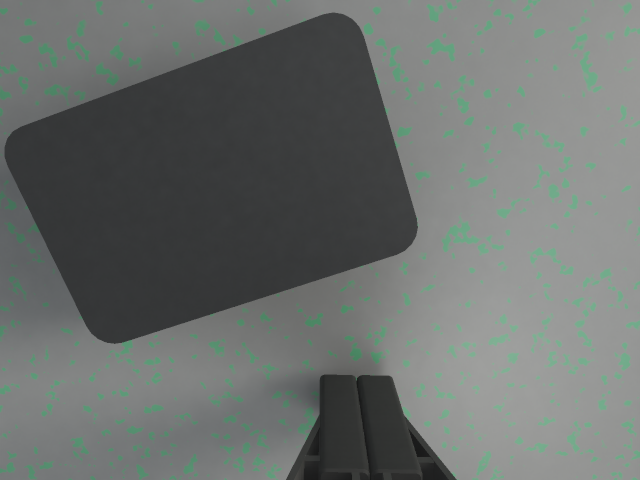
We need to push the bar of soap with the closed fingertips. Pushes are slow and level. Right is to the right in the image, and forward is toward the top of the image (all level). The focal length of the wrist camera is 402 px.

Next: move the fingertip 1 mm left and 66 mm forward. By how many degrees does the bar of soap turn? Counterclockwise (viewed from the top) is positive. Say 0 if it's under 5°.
29

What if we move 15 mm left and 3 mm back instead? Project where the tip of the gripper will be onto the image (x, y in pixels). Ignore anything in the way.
(305, 412)

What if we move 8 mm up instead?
(357, 419)
